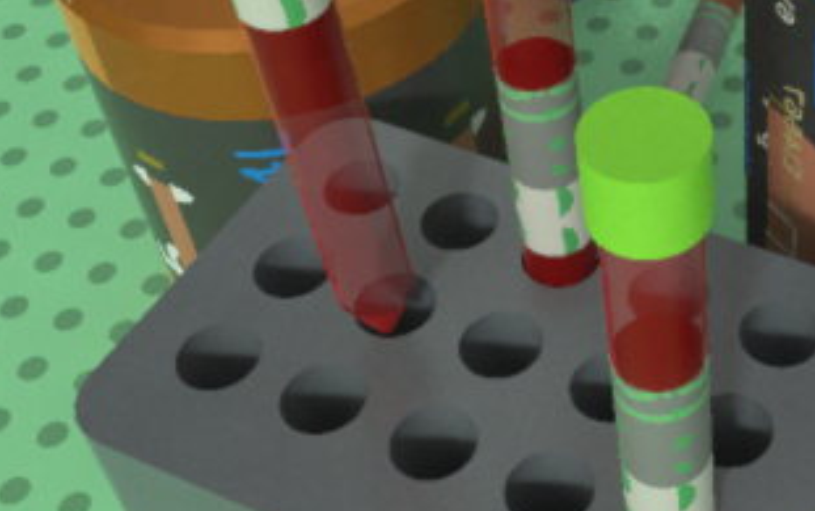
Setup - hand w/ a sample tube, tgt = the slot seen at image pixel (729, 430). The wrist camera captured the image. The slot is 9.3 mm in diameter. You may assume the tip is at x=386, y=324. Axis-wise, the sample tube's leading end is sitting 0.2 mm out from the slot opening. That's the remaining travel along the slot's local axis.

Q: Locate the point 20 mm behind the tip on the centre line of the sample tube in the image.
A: x=352, y=213
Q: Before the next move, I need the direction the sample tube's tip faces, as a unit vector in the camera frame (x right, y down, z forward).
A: [0.01, 0.67, 0.74]
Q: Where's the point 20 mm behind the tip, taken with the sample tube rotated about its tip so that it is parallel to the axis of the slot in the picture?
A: x=354, y=203
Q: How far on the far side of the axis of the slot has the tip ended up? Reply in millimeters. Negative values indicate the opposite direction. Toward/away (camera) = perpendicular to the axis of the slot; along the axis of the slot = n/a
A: 21.6
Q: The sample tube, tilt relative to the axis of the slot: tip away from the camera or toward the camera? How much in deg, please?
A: Away, 4°
